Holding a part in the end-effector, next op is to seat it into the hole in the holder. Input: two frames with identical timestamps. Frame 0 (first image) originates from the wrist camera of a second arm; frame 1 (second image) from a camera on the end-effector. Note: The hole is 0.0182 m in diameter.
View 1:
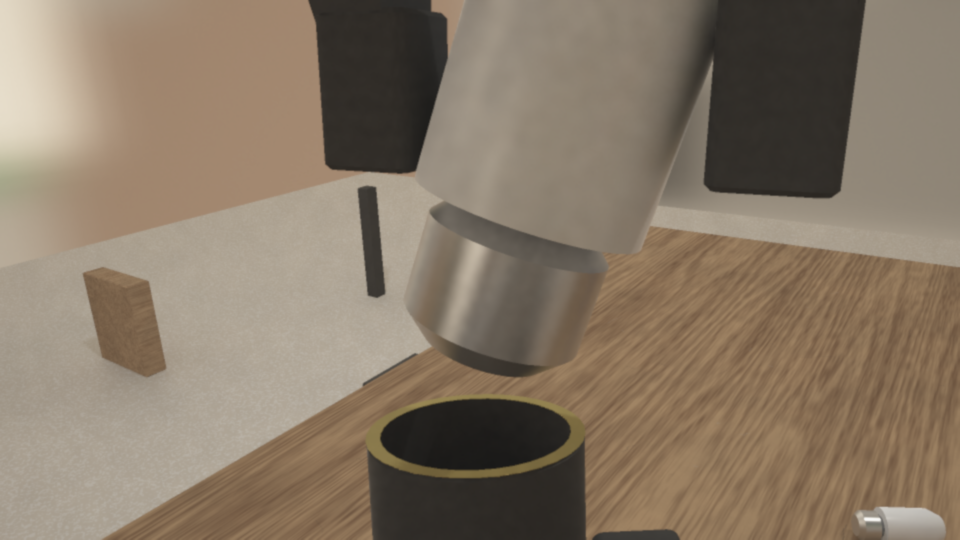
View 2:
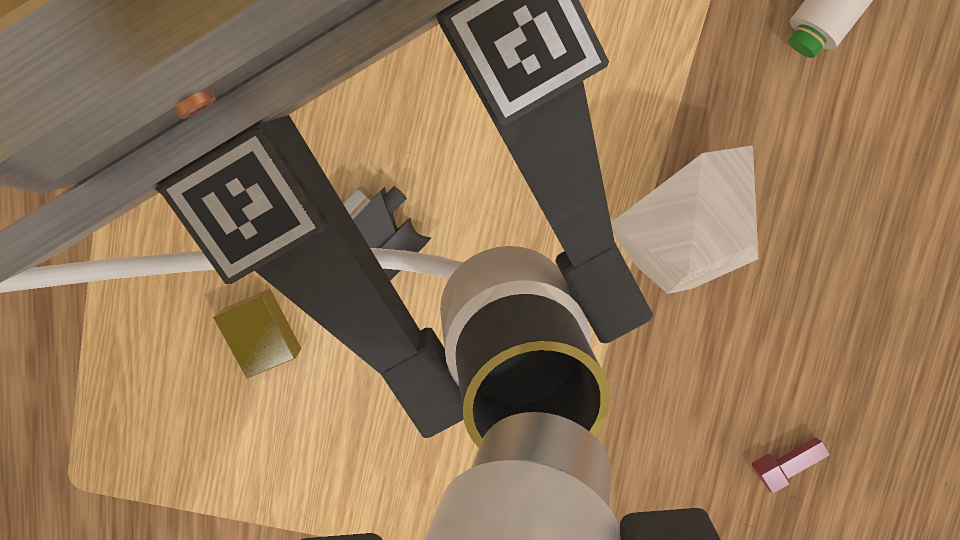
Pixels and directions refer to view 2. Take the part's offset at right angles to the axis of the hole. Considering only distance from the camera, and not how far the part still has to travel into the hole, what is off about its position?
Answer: It is too far from the camera

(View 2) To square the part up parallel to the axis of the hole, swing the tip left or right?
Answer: left
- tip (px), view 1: (483, 346)
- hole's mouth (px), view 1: (475, 430)
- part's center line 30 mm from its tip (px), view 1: (585, 34)
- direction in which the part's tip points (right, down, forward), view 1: [-0.29, 0.92, 0.26]
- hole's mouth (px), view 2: (537, 406)
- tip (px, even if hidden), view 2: (547, 454)
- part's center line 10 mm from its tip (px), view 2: (533, 509)
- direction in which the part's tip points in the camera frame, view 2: [0.24, -0.43, 0.87]
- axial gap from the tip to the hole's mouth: 7.7 mm
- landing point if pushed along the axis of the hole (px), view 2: (536, 419)
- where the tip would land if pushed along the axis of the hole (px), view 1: (486, 422)

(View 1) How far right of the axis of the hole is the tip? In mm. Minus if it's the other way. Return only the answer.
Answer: +1.0
